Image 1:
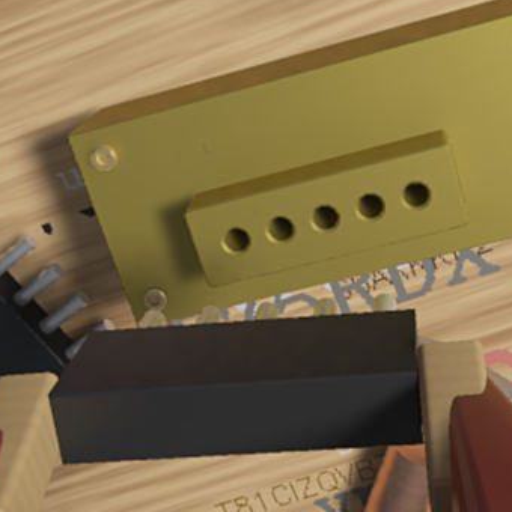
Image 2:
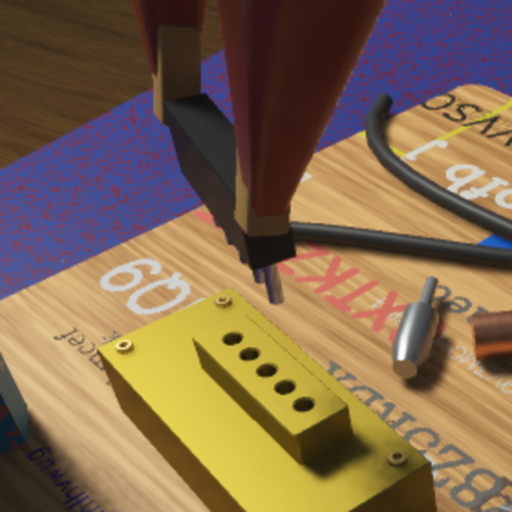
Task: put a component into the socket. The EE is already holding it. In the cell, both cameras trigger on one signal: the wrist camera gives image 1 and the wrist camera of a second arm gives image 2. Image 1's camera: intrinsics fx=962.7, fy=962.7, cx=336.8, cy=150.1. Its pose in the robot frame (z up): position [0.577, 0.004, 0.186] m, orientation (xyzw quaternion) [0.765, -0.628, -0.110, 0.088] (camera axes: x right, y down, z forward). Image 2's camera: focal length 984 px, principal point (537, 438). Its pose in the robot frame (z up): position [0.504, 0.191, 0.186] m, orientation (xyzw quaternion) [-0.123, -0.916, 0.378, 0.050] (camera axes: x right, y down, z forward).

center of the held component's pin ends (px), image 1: (268, 312)
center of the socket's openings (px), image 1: (325, 218)
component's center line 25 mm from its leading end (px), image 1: (237, 409)
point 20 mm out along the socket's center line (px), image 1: (315, 263)
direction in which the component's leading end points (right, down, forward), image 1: [0.07, -0.28, 0.96]
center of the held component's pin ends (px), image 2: (247, 260)
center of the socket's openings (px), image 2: (267, 370)
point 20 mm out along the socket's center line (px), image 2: (249, 302)
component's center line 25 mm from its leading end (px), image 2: (221, 151)
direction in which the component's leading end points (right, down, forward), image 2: [-0.01, 0.70, 0.72]
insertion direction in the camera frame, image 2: [0.00, 0.70, 0.71]
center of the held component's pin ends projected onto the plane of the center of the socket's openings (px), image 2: (278, 382)
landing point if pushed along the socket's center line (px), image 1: (293, 224)

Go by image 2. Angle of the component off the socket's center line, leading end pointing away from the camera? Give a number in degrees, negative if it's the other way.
1

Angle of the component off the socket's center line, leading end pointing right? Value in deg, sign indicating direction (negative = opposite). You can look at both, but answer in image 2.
0

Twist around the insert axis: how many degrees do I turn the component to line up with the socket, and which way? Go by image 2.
10°, counterclockwise

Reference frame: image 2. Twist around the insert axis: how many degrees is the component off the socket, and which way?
10°, clockwise

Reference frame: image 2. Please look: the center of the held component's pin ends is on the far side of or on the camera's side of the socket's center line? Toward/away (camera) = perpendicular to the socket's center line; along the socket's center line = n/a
camera's side

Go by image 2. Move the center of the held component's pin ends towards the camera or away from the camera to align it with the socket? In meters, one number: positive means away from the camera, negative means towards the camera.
0.0053

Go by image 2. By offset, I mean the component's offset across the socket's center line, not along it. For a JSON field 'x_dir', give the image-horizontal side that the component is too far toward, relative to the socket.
right

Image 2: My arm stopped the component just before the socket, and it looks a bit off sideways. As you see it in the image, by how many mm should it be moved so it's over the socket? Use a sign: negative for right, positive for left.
+1.8 mm

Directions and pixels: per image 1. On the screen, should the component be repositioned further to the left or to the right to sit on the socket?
It should be repositioned further to the right.
